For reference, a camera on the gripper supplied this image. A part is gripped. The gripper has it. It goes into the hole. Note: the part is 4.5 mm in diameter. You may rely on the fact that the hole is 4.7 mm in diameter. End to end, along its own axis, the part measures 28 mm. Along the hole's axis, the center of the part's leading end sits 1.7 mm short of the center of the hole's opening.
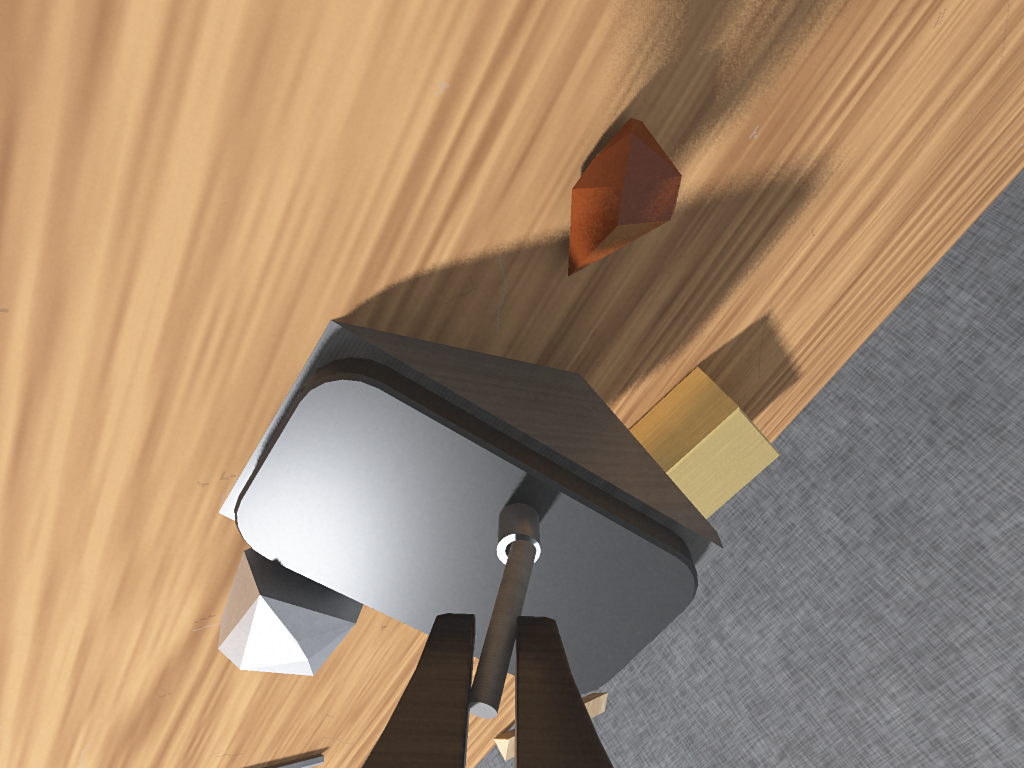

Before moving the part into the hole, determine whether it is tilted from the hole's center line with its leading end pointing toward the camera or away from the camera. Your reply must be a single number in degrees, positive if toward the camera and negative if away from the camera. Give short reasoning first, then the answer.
If it were straight, the part would be seen about 40° from end-on
It's seen about 53° from end-on
Its back end leans 53 - 40 = 13° away from the camera, so its leading end points toward the camera
Answer: 13
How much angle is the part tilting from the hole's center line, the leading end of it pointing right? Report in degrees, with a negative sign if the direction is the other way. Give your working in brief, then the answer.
Leading end at (523, 548)
20 mm back along its center line: (495, 655)
If it were straight, that would be at (524, 640)
The difference has a component of 29.0 px left
At about 6.85 px/mm, that's 29.0 / 6.85 = 4.2 mm
Its back end leans asin(4.2 / 20) = 12° that way, so its leading end points right
Answer: 12
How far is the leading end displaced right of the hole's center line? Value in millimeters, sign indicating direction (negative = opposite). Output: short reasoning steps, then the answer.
Leading end at (523, 548), hole at (518, 550)
Gap along the axis ≈ 1.7 mm
Pushed straight in, it lands at (523, 541)
Its miss has a component of 5.1 px right
Scale that way ≈ 5.77 px/mm
Offset = 5.1 / 5.77 = 0.9 mm
Answer: 0.9
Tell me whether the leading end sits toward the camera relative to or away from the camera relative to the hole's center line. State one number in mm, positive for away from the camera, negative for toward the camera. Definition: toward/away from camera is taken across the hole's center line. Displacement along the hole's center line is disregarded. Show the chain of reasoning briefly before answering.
Leading end at (523, 548), hole at (518, 550)
Gap along the axis ≈ 1.7 mm
Pushed straight in, it lands at (523, 541)
Its miss has a component of 9.1 px toward the camera
Scale that way ≈ 4.54 px/mm
Offset = 9.1 / 4.54 = 2.0 mm
Answer: -2.0
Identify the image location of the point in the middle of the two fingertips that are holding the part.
(495, 626)
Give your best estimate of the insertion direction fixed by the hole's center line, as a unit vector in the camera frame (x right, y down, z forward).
[0.01, -0.45, 0.89]
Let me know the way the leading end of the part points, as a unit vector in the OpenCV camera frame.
[0.22, -0.61, 0.76]
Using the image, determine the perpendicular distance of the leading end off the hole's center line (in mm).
2.2 mm
